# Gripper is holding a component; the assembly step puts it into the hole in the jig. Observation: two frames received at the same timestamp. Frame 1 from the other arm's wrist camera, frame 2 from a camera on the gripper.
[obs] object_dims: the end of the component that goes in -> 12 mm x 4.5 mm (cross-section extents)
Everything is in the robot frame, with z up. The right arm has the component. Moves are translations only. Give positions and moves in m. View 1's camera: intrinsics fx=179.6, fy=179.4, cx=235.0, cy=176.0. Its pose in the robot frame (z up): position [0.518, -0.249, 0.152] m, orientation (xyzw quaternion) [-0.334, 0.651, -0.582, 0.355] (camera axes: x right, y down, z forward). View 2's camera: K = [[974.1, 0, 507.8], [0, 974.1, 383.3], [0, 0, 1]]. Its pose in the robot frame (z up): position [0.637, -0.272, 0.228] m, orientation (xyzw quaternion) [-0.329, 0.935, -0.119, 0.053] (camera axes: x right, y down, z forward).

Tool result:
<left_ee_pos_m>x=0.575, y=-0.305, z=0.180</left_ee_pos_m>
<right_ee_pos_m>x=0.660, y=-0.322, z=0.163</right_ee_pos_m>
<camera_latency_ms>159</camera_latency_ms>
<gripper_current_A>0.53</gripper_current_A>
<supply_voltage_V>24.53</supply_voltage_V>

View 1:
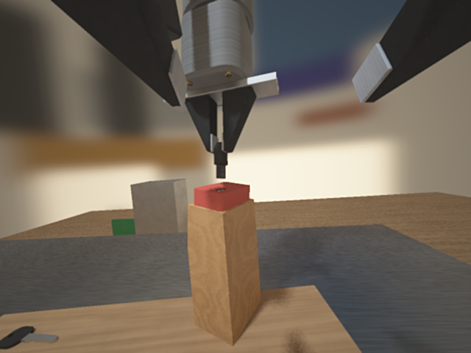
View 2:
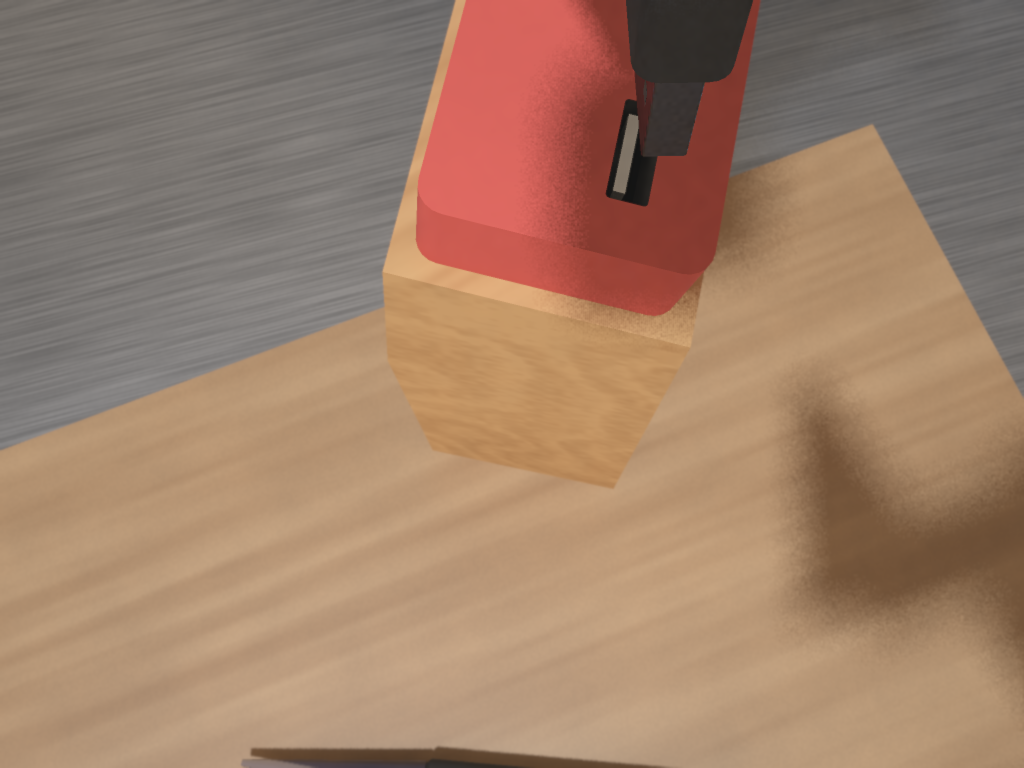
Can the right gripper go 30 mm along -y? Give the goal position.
x=0.660, y=-0.352, z=0.163
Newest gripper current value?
0.53 A
